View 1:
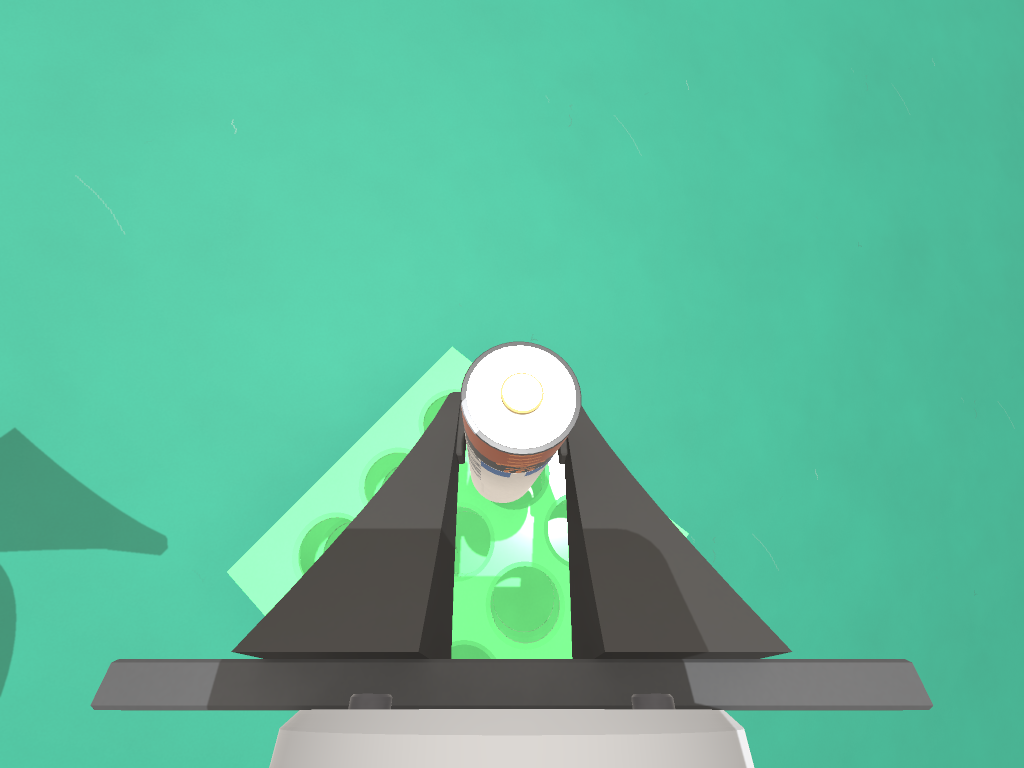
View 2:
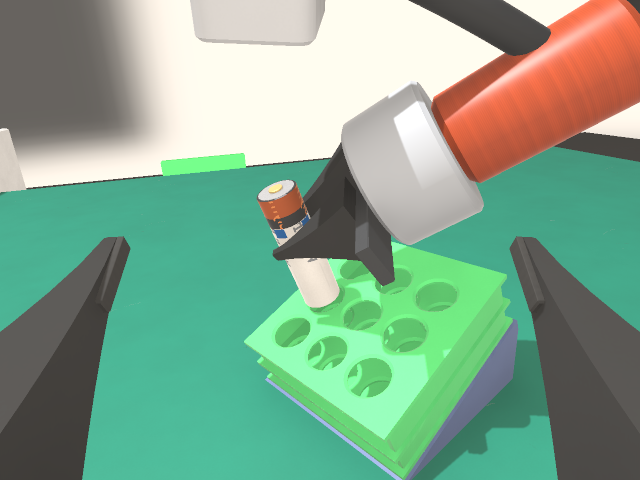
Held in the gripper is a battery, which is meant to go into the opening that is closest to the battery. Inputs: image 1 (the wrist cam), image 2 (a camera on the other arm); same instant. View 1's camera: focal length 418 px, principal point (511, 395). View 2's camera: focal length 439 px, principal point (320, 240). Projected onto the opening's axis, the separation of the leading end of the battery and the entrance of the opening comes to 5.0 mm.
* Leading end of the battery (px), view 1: (502, 470)
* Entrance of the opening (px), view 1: (514, 472)
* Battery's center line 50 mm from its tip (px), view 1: (513, 427)
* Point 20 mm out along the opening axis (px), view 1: (514, 460)
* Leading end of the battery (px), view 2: (322, 295)
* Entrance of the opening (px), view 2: (325, 296)
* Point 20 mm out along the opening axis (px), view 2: (313, 271)
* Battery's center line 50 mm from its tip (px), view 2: (290, 223)
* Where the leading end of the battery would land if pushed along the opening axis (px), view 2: (325, 301)
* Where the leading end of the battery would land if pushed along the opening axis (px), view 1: (502, 473)

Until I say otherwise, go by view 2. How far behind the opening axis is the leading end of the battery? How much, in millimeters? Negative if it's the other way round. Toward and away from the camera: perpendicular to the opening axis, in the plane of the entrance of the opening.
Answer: -3.6

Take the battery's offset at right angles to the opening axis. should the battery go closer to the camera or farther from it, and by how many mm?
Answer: farther from the camera, 3.6 mm

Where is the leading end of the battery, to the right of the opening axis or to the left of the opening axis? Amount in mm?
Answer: Left, 1.3 mm

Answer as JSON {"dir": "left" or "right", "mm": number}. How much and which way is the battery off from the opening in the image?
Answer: {"dir": "left", "mm": 1.3}

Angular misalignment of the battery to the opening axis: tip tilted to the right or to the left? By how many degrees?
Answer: Left, 1°

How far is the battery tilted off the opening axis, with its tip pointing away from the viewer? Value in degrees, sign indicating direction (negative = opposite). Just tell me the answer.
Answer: -4

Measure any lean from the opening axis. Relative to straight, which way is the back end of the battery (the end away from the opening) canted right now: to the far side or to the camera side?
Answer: Far side

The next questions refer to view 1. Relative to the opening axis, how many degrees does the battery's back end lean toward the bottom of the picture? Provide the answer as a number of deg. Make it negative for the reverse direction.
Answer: 0

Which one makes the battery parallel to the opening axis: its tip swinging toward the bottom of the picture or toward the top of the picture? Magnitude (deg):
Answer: 0°
